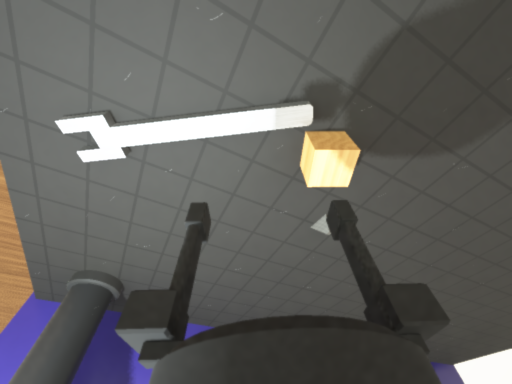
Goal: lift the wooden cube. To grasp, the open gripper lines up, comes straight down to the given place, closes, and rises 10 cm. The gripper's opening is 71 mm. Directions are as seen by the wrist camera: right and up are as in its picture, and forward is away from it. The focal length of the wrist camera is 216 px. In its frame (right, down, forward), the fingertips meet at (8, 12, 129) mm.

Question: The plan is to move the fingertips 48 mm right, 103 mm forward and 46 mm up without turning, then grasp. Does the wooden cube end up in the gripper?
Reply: No

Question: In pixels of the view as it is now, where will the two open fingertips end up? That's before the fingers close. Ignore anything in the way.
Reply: (275, 160) and (341, 160)

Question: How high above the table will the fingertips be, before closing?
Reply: 25 mm
